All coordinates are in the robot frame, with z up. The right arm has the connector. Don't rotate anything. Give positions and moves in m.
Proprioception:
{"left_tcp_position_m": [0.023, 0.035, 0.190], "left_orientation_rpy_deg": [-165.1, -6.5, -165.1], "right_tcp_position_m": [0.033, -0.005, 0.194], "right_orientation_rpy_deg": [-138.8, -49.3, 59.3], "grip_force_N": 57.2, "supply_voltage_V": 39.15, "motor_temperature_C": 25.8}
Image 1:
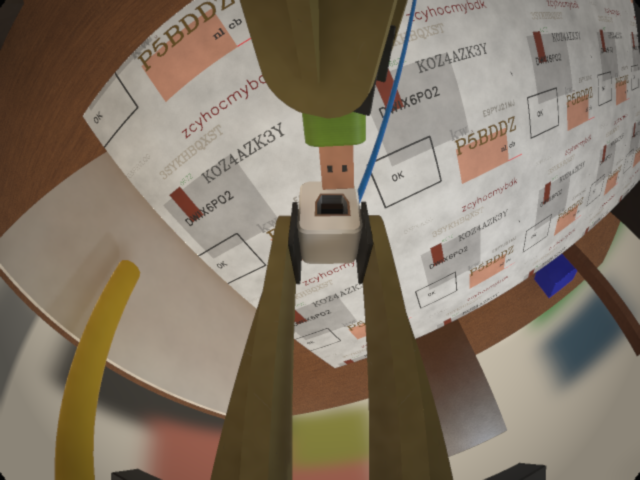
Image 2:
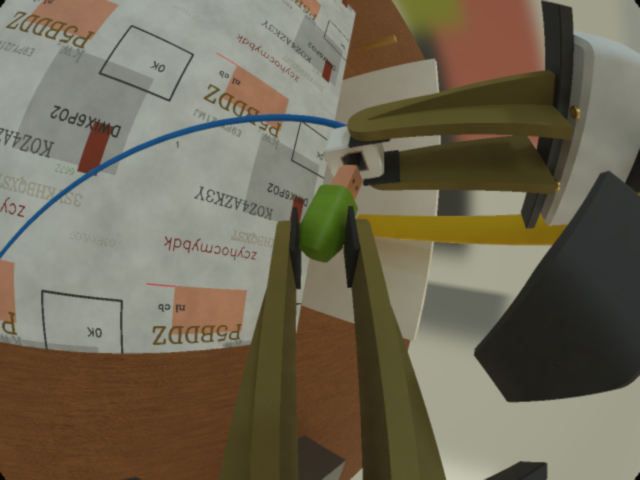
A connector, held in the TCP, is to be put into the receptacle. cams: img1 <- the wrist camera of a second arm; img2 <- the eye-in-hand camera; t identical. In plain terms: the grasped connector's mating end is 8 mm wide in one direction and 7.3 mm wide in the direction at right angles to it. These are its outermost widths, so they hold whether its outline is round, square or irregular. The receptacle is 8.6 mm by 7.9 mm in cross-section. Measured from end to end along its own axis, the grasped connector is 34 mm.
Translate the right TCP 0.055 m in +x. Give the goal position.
[0.088, -0.005, 0.194]
